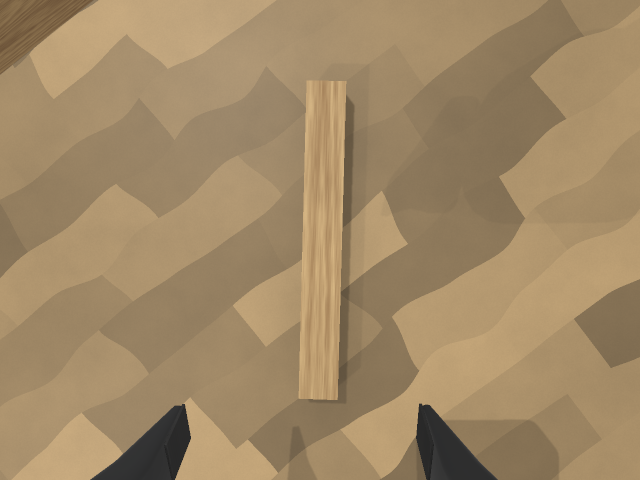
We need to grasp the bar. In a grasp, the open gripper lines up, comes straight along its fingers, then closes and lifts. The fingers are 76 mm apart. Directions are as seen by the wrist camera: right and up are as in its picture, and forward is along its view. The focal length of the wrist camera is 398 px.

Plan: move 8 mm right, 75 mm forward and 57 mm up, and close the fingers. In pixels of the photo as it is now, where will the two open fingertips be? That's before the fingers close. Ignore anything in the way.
(251, 246) and (396, 244)

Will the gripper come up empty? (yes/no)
yes
